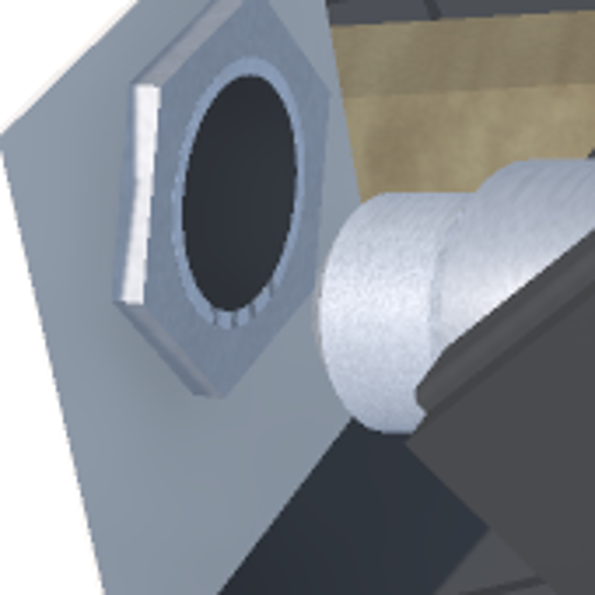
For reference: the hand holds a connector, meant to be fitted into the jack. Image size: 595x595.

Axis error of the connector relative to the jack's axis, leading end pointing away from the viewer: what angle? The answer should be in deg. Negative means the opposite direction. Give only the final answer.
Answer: 10
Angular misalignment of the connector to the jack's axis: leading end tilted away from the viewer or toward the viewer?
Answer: away
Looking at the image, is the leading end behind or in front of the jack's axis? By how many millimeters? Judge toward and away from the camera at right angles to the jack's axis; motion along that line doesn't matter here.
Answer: 1.6 mm behind
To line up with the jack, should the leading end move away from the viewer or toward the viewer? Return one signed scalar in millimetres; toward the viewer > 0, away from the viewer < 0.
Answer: 1.6
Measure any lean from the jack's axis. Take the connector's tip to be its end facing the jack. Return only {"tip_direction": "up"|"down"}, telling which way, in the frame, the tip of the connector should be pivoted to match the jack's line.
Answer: {"tip_direction": "up"}
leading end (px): (363, 311)
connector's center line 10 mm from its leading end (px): (480, 313)
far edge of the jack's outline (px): (294, 200)
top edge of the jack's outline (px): (255, 74)
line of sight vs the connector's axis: 54 degrees
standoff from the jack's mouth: 9.9 mm
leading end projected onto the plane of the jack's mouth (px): (238, 296)
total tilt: 11 degrees
